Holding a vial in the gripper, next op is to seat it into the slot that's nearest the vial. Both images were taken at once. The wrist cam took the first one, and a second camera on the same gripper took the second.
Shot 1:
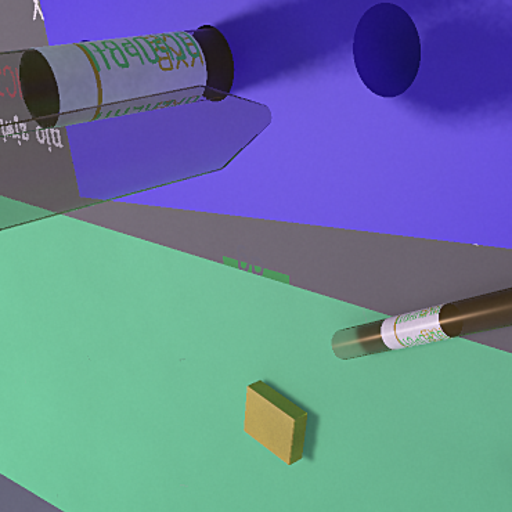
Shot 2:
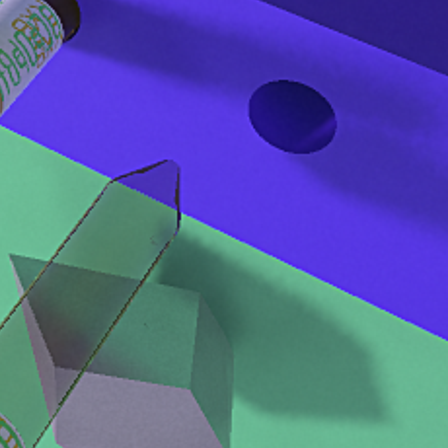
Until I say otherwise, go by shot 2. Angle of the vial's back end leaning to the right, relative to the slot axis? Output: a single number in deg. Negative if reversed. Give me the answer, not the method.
-2
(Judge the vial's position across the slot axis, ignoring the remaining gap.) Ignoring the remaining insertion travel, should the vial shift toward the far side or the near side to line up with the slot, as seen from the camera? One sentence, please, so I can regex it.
It should shift toward the near side.
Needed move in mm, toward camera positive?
6.4 mm
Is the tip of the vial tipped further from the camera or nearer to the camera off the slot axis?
Nearer
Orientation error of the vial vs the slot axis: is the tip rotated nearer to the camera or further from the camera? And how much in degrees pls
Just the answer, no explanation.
2 deg nearer
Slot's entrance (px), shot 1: (385, 51)
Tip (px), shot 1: (265, 115)
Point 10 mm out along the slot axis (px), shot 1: (322, 61)
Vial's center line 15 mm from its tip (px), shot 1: (154, 141)
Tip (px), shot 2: (170, 167)
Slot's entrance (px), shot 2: (291, 117)
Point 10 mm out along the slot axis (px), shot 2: (264, 165)
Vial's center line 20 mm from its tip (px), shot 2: (93, 275)
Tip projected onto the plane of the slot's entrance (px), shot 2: (203, 117)
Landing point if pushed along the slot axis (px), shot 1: (331, 101)
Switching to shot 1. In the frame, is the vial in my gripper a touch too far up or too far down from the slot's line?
down
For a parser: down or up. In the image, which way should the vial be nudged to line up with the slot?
up
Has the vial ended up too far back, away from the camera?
Yes
